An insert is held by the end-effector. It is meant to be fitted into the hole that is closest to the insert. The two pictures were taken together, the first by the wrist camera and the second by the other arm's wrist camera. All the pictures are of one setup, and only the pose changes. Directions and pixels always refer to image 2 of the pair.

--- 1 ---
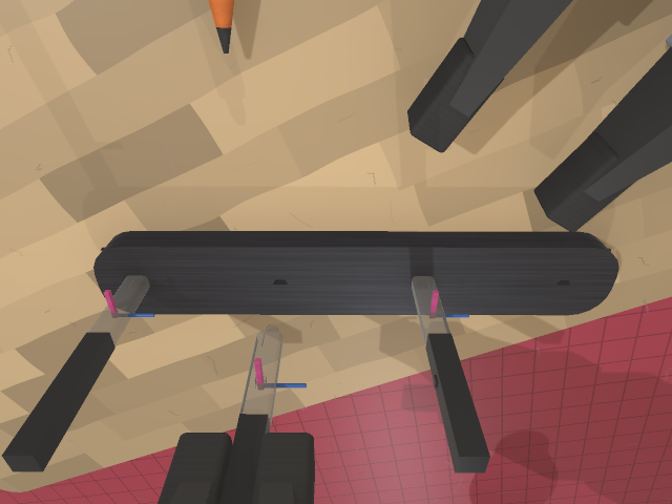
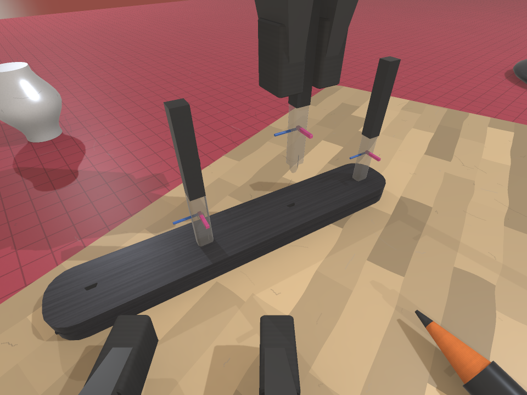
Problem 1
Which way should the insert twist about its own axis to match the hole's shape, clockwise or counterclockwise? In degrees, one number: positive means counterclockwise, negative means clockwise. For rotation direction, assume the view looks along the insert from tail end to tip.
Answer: 0.0
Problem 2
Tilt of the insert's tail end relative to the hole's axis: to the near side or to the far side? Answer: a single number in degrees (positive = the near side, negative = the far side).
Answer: 0.0
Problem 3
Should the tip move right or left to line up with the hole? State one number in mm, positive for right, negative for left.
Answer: 0.0
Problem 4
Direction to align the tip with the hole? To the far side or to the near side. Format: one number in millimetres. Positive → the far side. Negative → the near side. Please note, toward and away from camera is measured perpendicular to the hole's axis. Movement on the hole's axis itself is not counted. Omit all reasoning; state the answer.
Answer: 0.0

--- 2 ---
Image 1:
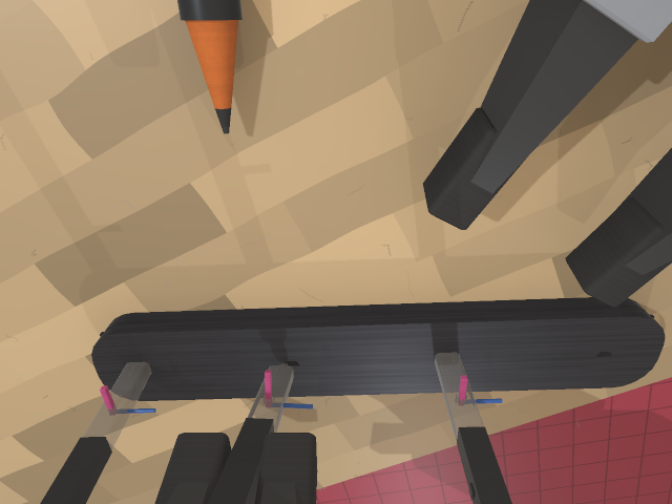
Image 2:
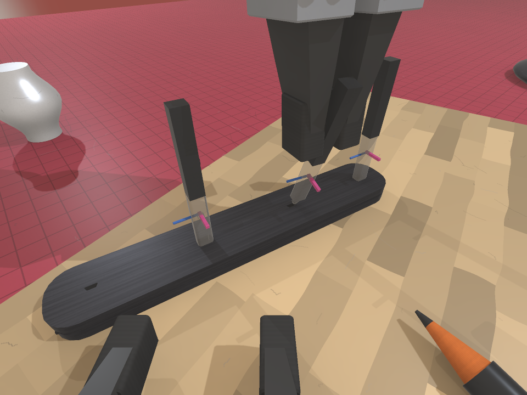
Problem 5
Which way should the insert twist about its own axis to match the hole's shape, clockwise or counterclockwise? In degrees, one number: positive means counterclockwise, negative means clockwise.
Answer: 2.6
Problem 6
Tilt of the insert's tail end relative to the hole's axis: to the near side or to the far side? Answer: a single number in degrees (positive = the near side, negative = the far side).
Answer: 11.9
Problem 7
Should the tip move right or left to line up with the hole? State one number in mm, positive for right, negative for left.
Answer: -1.6
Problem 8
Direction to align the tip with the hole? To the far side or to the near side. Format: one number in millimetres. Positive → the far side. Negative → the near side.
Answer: -1.3

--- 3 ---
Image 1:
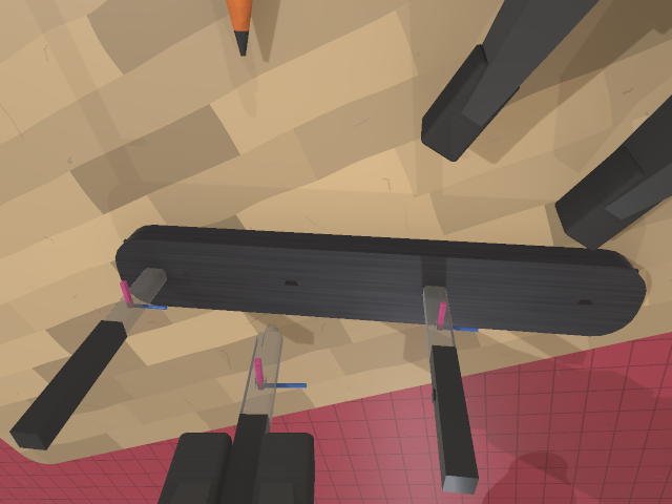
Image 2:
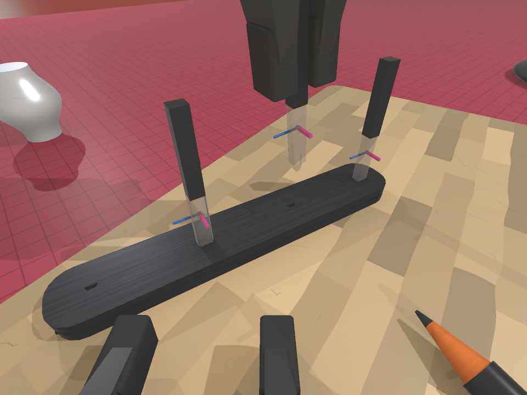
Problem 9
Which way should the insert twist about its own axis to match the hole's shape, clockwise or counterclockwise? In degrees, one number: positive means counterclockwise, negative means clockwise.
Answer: 0.0
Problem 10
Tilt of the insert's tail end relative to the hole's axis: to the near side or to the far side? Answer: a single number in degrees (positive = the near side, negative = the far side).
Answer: 3.7
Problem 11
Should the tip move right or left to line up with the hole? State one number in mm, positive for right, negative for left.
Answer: -1.5

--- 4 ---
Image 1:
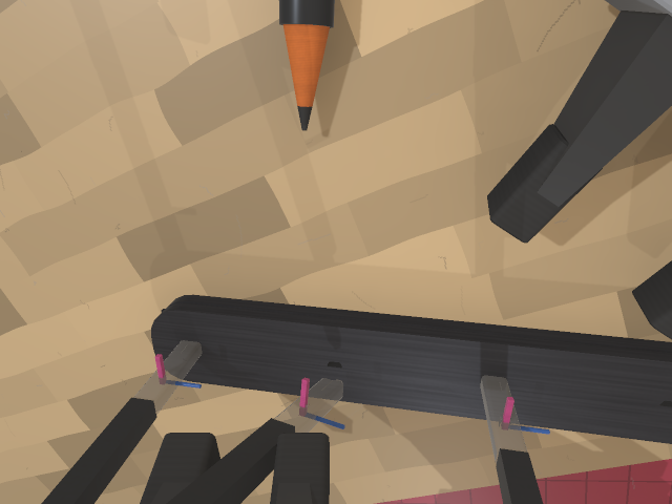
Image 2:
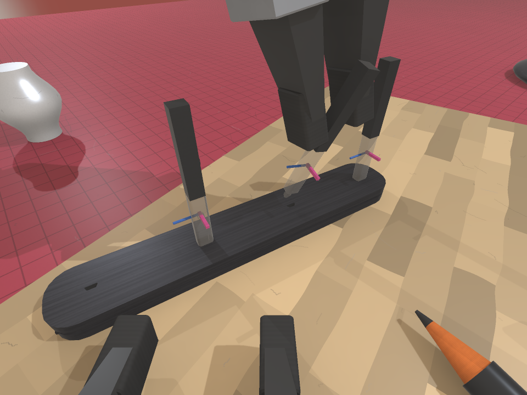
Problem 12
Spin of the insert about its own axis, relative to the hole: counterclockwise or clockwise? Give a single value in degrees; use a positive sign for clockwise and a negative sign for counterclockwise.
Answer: 0.0
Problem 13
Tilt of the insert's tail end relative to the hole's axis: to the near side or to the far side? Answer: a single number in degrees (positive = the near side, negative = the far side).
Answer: 3.2
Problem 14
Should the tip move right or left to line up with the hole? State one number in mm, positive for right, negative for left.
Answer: 2.9
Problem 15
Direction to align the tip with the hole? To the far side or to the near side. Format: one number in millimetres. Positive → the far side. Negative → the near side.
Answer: 0.0

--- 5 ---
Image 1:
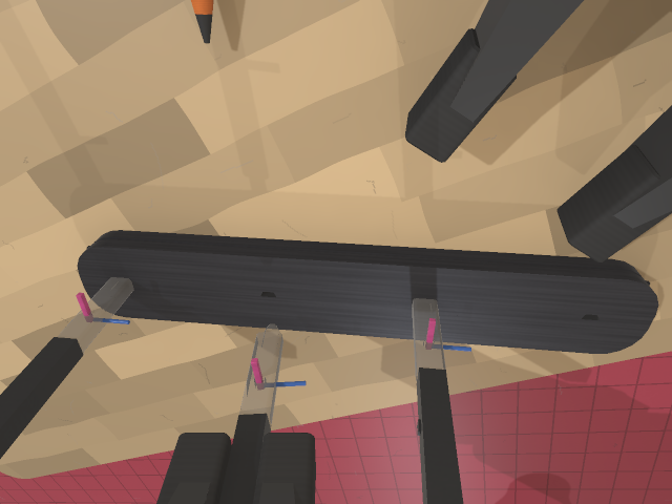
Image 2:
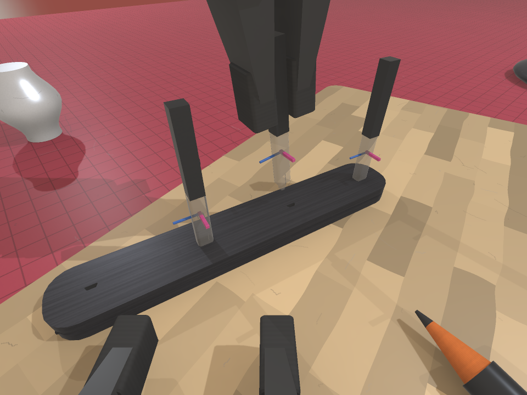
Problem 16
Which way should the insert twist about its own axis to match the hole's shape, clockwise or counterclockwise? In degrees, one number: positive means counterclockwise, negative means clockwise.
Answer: -4.6
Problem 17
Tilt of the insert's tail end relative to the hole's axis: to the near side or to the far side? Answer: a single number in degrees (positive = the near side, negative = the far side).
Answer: 3.7
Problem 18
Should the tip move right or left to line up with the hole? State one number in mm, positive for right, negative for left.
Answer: 4.5
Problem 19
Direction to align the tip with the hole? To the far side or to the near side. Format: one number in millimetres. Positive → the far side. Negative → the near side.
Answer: -1.0

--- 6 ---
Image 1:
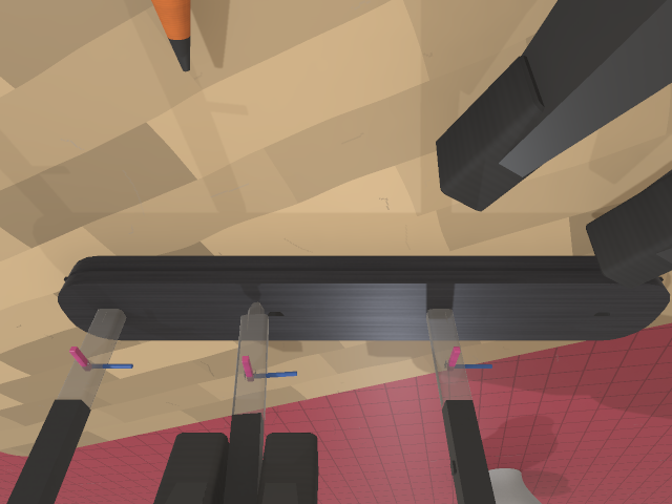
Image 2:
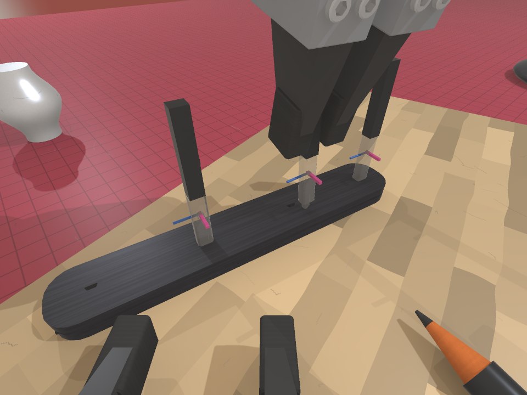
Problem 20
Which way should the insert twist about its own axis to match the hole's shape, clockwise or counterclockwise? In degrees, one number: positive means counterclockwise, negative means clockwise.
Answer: 0.1
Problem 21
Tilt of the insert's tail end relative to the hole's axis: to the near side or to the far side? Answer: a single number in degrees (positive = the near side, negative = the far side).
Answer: 2.7
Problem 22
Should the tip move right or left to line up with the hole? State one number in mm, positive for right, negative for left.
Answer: -7.0
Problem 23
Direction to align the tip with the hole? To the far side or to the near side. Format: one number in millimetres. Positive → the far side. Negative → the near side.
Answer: 1.5
